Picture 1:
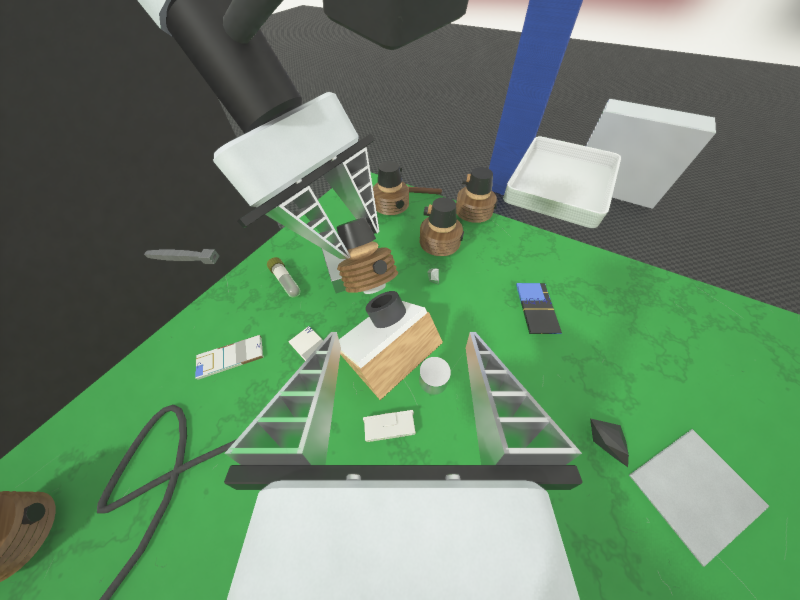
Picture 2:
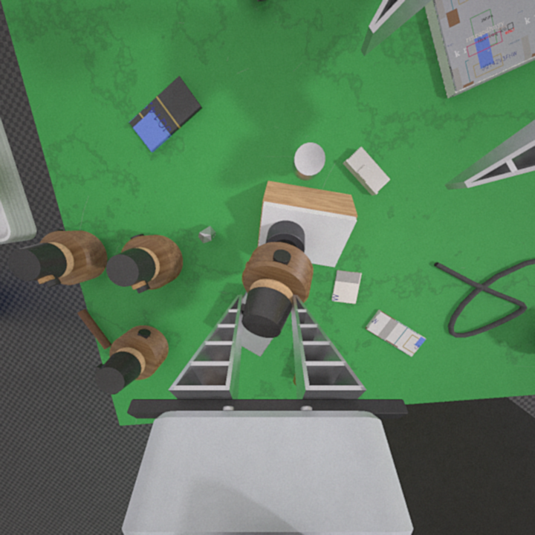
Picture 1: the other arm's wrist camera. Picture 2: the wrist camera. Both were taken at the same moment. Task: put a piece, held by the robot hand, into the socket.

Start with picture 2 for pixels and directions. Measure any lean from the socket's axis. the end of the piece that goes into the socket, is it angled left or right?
right
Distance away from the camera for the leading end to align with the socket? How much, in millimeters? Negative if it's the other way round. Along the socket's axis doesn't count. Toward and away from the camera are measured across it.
0
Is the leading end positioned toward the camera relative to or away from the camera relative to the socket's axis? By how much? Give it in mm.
0 mm
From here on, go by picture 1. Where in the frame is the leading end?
[374, 289]
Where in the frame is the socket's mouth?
[381, 301]
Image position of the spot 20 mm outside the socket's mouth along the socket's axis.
[371, 282]
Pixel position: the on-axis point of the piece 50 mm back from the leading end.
[355, 234]
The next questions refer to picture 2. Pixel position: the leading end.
[283, 260]
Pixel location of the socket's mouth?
[284, 249]
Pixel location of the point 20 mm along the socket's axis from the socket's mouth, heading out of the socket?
[282, 266]
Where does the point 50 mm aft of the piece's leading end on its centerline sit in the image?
[265, 312]
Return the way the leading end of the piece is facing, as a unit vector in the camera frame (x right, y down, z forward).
[0.27, -0.68, 0.68]
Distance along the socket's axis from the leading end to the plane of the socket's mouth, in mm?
13 mm
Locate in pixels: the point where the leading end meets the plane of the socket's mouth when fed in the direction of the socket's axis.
[284, 249]
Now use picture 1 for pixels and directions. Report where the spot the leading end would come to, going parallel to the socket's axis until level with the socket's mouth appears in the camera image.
[381, 301]
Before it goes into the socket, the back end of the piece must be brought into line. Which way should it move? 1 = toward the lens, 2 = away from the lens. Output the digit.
1
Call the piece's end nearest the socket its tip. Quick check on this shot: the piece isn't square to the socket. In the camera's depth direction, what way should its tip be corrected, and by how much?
Away from the camera, 4.0°
